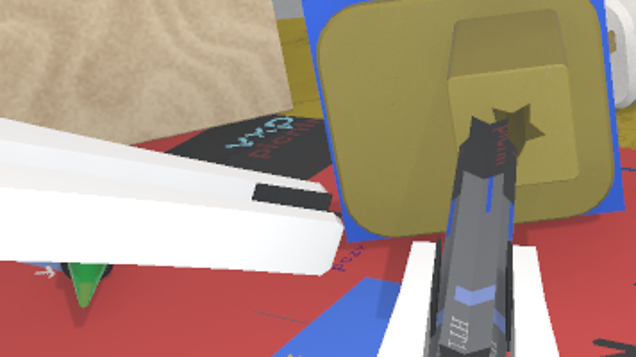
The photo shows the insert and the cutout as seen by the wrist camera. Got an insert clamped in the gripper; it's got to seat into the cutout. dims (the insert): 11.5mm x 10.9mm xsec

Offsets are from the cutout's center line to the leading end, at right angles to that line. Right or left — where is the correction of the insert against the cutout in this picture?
Right

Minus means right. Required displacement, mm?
-5 mm

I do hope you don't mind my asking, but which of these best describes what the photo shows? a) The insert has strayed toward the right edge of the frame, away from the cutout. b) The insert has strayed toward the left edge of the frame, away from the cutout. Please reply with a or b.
b

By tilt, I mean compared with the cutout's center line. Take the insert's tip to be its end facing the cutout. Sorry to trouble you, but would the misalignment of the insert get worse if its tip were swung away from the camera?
No

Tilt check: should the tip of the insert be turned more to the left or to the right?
left

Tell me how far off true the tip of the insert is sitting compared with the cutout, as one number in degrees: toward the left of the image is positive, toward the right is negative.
-3°

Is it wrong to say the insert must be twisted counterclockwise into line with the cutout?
No

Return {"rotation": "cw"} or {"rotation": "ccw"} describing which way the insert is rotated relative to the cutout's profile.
{"rotation": "cw"}

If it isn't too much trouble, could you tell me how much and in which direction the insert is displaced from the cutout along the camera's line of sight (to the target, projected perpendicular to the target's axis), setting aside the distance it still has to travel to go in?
1 mm away from the camera
